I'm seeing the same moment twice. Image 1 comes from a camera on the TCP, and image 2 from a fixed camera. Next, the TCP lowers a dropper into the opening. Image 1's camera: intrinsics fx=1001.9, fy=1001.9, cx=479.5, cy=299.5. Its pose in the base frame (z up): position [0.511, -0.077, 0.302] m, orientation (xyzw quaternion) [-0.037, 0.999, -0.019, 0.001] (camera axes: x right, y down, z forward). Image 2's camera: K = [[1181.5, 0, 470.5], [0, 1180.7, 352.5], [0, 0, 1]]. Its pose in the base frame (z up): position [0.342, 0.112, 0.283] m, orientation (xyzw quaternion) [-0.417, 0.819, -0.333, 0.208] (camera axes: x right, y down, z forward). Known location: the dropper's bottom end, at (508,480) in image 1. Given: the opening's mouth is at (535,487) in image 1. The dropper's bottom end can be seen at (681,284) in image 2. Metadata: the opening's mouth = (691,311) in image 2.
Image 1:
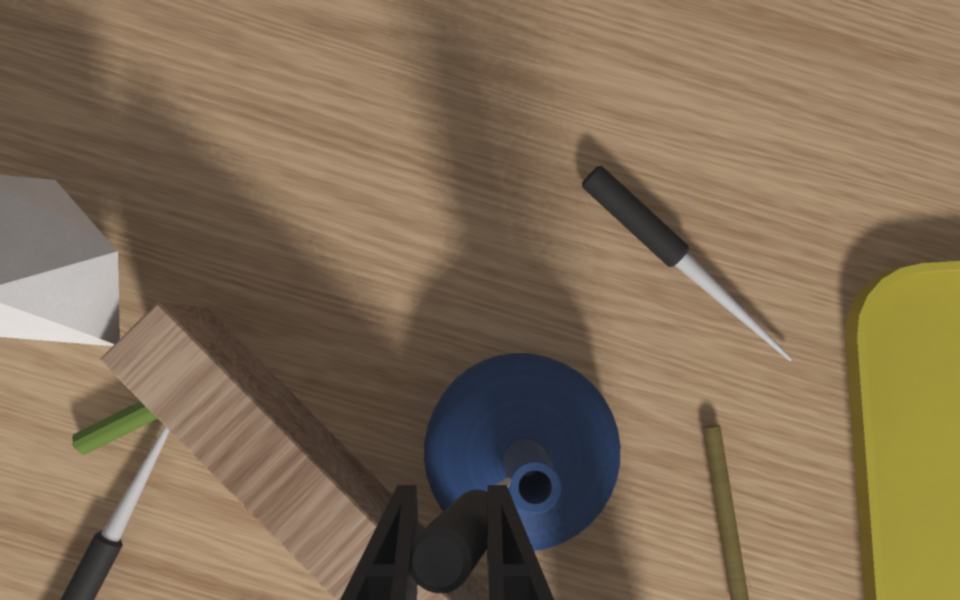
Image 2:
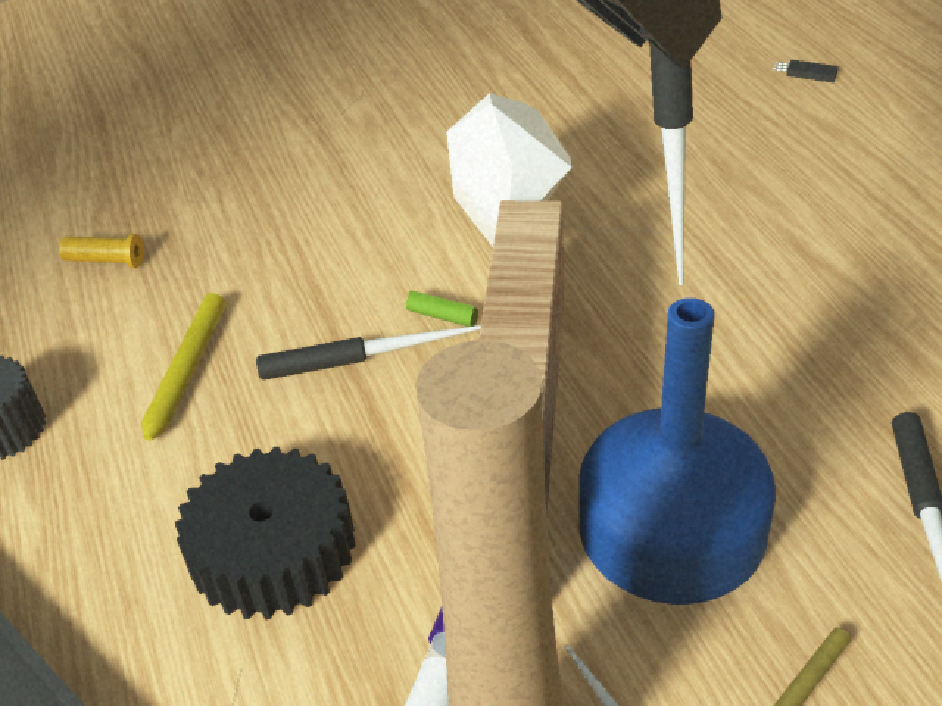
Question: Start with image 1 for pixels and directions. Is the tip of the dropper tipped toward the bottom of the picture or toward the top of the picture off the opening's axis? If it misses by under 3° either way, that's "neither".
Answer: neither
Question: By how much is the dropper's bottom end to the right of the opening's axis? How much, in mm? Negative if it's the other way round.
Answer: -5.8
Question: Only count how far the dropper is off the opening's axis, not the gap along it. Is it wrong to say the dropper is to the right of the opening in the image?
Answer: Yes
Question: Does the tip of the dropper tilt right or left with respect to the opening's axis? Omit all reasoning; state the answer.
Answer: Right
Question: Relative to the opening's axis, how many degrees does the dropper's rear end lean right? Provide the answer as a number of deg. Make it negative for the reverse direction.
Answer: -8
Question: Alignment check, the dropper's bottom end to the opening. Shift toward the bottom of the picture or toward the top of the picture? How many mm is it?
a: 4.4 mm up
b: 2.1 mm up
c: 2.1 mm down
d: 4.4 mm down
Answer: c
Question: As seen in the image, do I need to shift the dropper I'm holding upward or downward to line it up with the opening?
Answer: downward
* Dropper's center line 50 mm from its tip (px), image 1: (473,520)
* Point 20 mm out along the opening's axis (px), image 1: (540,502)
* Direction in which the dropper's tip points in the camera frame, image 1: [0.14, 0.05, 0.99]
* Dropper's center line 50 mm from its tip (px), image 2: (672,99)
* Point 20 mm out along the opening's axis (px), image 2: (697,248)
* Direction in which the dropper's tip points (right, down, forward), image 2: [0.14, 0.79, 0.60]
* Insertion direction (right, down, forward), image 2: [0.06, 0.72, 0.69]
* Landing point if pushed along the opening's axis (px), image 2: (680,296)
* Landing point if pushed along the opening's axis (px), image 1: (508,477)
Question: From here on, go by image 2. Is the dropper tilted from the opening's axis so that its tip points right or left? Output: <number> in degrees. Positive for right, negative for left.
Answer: 6
